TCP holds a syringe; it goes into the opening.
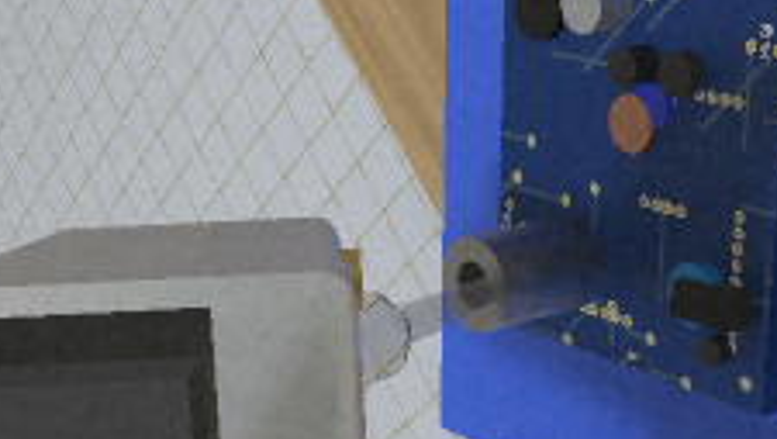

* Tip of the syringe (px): (489, 292)
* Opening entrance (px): (473, 284)
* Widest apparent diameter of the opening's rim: 49 px
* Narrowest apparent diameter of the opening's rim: 30 px
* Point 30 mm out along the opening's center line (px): (263, 334)
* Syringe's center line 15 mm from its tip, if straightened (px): (388, 317)
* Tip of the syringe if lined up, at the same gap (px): (470, 285)
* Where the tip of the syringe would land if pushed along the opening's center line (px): (492, 292)

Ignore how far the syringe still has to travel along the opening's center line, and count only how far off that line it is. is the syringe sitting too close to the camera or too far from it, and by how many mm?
too close to the camera, 3.1 mm

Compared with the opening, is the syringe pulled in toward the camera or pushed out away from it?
Pulled in

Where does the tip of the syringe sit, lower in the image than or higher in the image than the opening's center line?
Lower

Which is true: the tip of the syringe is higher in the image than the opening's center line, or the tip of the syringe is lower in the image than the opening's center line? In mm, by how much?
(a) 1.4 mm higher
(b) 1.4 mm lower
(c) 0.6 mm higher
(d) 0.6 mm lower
b
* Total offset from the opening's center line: 3.4 mm
